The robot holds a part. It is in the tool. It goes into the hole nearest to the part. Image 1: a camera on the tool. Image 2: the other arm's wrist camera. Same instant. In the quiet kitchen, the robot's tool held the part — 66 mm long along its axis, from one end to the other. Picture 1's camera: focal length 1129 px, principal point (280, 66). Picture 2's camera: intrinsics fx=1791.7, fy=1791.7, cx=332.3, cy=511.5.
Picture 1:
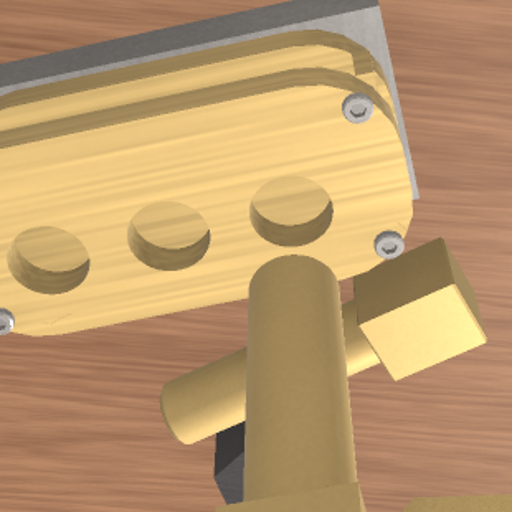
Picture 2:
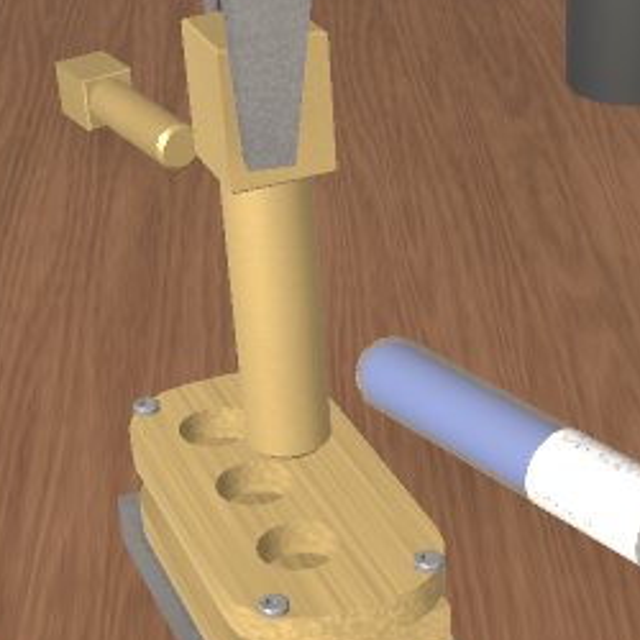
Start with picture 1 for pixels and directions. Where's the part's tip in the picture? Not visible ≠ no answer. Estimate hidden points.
(293, 287)
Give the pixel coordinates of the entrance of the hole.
(291, 212)
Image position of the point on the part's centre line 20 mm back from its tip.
(296, 380)
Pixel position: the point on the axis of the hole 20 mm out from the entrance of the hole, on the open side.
(293, 287)
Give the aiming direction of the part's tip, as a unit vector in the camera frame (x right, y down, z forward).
[-0.01, -0.43, 0.90]
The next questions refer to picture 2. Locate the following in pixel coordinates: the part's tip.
(289, 440)
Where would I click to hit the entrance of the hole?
(298, 545)
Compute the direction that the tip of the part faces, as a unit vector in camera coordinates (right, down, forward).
[0.06, 0.83, 0.56]
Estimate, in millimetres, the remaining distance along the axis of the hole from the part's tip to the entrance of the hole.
19.9 mm
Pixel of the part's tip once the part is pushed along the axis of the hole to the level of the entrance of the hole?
(298, 545)
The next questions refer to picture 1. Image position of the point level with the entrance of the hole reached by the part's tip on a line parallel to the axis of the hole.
(291, 212)
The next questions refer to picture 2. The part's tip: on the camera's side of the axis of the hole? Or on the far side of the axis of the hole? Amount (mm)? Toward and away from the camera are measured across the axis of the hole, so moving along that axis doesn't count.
0.0 mm
